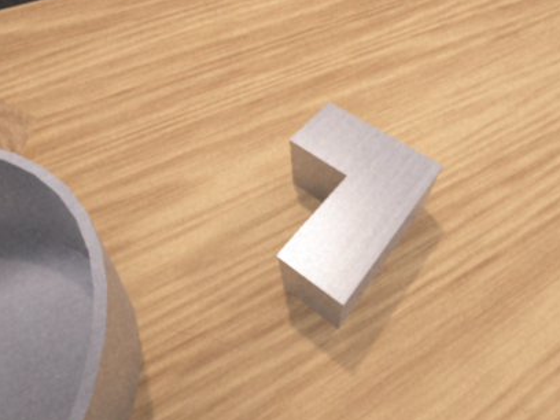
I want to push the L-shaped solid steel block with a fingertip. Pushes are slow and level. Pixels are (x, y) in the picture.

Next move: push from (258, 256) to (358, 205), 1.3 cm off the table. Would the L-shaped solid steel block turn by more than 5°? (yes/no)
yes
